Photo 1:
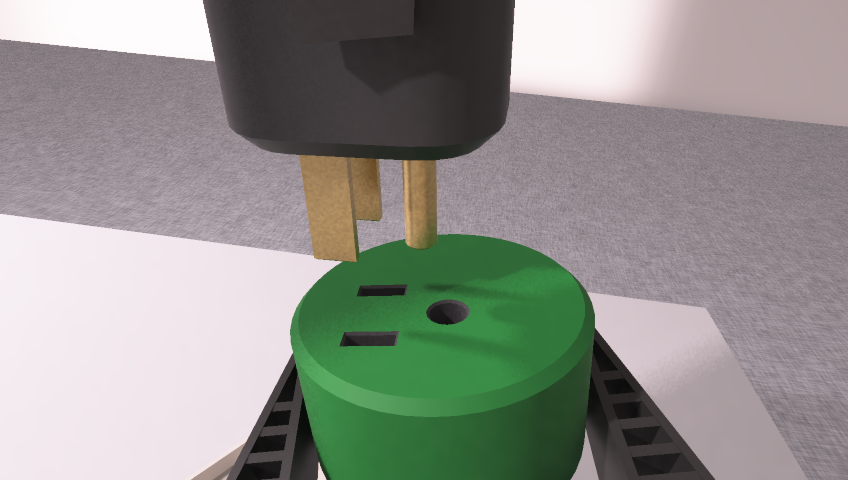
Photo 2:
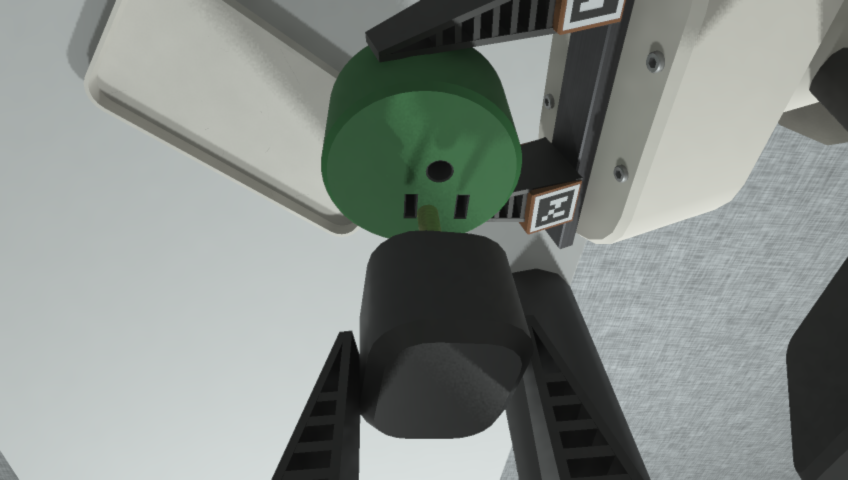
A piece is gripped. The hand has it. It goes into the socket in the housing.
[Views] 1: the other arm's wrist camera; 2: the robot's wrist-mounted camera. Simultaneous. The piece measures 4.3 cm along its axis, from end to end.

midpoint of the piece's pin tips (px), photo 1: [383, 240]
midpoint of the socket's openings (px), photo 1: [409, 312]
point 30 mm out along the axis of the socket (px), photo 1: [389, 117]
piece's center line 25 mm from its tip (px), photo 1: [371, 70]
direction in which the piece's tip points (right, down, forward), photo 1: [0.02, 0.87, 0.49]
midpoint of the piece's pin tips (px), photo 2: [422, 231]
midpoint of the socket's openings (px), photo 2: [437, 190]
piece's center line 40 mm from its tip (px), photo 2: [442, 380]
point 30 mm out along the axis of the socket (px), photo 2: [447, 286]
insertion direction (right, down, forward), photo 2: [-0.05, -0.71, 0.70]
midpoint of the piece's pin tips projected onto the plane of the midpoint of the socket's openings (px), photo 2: [420, 201]
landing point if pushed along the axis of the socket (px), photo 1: [390, 298]

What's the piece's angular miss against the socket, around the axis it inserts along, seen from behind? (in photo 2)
7 degrees clockwise

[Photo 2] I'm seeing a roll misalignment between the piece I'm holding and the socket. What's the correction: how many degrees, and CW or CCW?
7° CCW

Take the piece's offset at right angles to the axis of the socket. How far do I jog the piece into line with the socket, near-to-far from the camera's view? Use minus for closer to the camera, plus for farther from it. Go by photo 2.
-2.9 mm

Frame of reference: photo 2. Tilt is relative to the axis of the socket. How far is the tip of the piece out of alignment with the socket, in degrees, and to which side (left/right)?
3 degrees, left

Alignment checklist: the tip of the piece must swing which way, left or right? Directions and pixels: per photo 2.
right

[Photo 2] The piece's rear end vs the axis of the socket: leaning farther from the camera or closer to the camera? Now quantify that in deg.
closer, 3°

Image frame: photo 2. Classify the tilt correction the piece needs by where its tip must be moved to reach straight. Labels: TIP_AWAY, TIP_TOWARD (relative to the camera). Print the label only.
TIP_TOWARD

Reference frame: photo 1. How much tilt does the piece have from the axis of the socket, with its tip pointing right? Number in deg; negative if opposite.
-3

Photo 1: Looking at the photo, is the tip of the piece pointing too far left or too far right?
It's pointing too far left.
